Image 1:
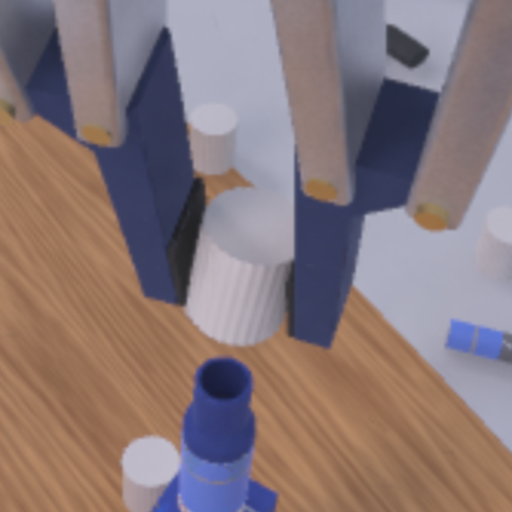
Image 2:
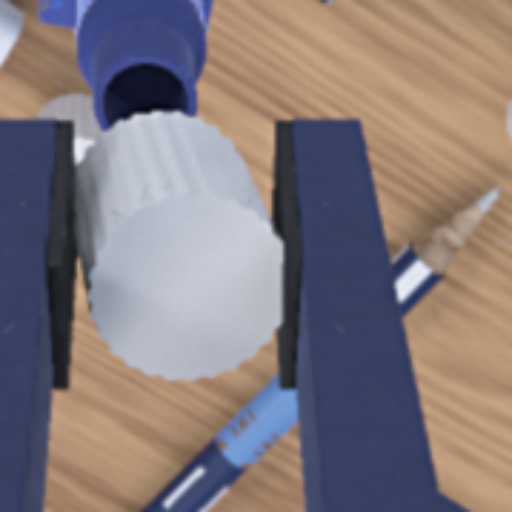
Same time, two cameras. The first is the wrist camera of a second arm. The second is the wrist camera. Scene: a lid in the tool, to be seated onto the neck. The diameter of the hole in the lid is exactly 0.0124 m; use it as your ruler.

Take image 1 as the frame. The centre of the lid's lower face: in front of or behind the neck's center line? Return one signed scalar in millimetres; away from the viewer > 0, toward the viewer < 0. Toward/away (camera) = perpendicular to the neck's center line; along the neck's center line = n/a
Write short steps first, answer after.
Image 1: leading end at (235, 306), neck at (224, 379)
Image 2: leading end at (159, 197), neck at (145, 103)
Let g be the gap along the axis, d the offset away from image 1's camera, and s the offset to the right in image 1
s ≈ 0.8 mm
In image 1 it looks 13.7 mm out along the axis: 0.56 g + 0.83 d = 13.7
In image 2 it looks 9.4 mm out along the axis: 0.38 g - 0.91 d - 0.18 s = 9.4
Solving: g = 24.7 mm, d = -0.2 mm
So: -0.2
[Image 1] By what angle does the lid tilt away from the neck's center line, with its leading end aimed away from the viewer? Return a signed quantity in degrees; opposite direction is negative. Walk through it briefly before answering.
Leading end at (235, 306)
20 mm back along its center line: (254, 233)
If it were straight, that would be at (242, 234)
The difference has a component of 2.9 px away from the viewer
At about 4.39 px/mm, that's 2.9 / 4.39 = 0.7 mm
Its back end leans asin(0.7 / 20) = 2° that way, so its leading end points toward the viewer
So: -2
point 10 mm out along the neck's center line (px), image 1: (226, 351)
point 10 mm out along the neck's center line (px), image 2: (147, 138)
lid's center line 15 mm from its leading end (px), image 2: (179, 257)
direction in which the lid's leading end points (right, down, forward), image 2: [-0.13, -0.37, 0.92]
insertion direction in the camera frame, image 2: [-0.04, -0.42, 0.91]
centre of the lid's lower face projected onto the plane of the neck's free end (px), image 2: (152, 103)
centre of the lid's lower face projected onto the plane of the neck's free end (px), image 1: (227, 381)
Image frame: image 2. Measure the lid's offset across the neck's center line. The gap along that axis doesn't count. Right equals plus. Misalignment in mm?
0.8 mm
